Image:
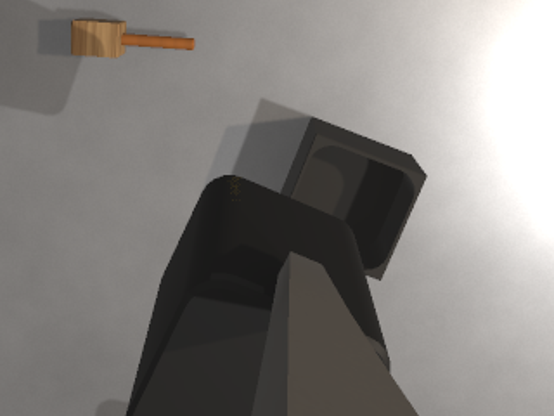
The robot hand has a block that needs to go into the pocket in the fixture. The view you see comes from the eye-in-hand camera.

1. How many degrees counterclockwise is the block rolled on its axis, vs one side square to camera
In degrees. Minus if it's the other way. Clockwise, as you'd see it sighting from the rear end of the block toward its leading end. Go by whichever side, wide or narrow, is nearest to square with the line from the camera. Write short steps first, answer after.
Across its leading end, its midline runs from x=185, y=235 to x=325, y=292
Square to the camera, that would run from x=179, y=263 to x=333, y=264
So it's rolled about 24° clockwise
So: -24
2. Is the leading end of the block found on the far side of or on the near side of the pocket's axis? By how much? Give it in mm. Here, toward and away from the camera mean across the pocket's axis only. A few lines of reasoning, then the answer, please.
Leading end at x=256, y=264, pocket at x=348, y=208
Gap along the axis ≈ 85.3 mm
Pushed straight in, it lands at x=263, y=155
Its miss has a component of 64.4 px to the near side
Scale that way ≈ 2.8 px/mm
Offset = 64.4 / 2.8 = 23.0 mm
So: near side, 23.0 mm
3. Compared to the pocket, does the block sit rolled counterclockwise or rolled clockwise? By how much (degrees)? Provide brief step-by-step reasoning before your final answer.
Across its leading end, its midline runs from x=185, y=235 to x=325, y=292
Matched to the pocket, that would run from x=184, y=239 to x=327, y=288
So it's rolled about 4° clockwise
So: clockwise, 4 deg
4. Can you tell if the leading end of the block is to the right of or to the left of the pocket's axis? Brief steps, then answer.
Leading end at x=256, y=264, pocket at x=348, y=208
Gap along the axis ≈ 85.3 mm
Pushed straight in, it lands at x=263, y=155
Its miss has a component of 76.9 px left
Scale that way ≈ 2.91 px/mm
Offset = 76.9 / 2.91 = 26.4 mm
So: left
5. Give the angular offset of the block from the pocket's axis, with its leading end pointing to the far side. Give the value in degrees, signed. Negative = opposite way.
-6
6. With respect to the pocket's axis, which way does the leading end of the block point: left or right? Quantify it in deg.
left, 1 deg
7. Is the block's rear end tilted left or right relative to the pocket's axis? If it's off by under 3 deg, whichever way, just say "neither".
neither
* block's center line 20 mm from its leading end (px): x=255, y=320
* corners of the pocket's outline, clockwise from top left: x=318, y=138, x=422, y=178, x=378, y=276, x=277, y=238
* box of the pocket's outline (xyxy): [277, 138, 422, 276]
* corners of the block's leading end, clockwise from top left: x=216, y=169, x=359, y=229, x=292, y=352, x=156, y=297
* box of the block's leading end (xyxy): [156, 169, 359, 352]
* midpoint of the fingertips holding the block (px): x=249, y=360
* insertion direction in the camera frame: [0.03, -0.15, 0.99]
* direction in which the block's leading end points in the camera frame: [0.00, -0.25, 0.97]
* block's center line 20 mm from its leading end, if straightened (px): x=253, y=311
